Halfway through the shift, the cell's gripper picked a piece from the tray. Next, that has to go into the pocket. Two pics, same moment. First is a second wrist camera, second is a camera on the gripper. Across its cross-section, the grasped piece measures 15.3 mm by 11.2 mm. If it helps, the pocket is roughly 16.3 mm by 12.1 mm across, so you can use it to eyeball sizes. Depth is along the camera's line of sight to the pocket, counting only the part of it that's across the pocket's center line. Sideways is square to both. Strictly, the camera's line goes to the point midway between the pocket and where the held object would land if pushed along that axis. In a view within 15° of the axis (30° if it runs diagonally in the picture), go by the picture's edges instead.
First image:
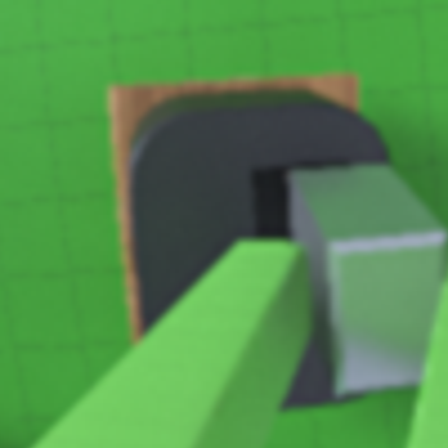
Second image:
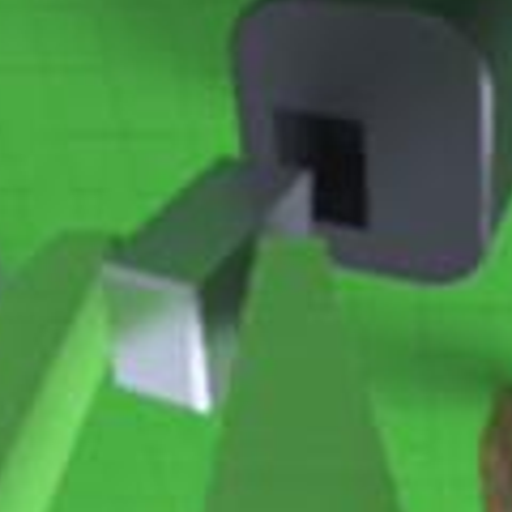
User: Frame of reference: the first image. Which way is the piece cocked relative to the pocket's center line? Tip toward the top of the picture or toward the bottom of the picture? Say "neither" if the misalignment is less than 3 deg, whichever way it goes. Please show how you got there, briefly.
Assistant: Tip at [339, 231]
20 mm back along its center line: [376, 290]
If it were straight, that would be at [374, 268]
The difference has a component of 22.2 px toward the bottom of the picture
At about 9.86 px/mm, that's 22.2 / 9.86 = 2.3 mm
Its rear end leans asin(2.3 / 20) = 7° that way, so its tip points toward the top of the picture
Final answer: Up

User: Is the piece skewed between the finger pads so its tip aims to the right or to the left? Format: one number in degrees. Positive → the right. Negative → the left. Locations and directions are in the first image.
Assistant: -21

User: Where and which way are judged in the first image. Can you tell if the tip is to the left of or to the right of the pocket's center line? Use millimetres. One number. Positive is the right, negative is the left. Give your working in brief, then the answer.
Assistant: Tip at [339, 231], pocket at [304, 230]
Gap along the axis ≈ 9.3 mm
Pushed straight in, it lands at [327, 217]
Its miss has a component of 22.6 px to the right
Scale that way ≈ 8.07 px/mm
Offset = 22.6 / 8.07 = 2.8 mm
Final answer: 2.8

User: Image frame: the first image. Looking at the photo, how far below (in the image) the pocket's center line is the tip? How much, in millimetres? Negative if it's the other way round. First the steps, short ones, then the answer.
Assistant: Tip at [339, 231], pocket at [304, 230]
Gap along the axis ≈ 9.3 mm
Pushed straight in, it lands at [327, 217]
Its miss has a component of 12.4 px toward the top of the picture
Scale that way ≈ 8.06 px/mm
Offset = 12.4 / 8.06 = 1.5 mm
Final answer: -1.5

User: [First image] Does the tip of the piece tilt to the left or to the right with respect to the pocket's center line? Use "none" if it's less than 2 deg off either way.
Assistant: none
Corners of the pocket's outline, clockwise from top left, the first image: [250, 168], [349, 160], [358, 289], [261, 299]
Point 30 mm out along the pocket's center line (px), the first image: [347, 287]
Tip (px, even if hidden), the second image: [269, 217]
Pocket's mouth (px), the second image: [321, 170]
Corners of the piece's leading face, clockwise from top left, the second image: [230, 158], [305, 173], [307, 274], [236, 257]
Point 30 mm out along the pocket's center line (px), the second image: [208, 320]
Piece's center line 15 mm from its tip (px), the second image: [209, 280]
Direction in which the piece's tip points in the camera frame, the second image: [0.35, -0.33, 0.88]
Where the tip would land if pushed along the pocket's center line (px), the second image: [301, 175]
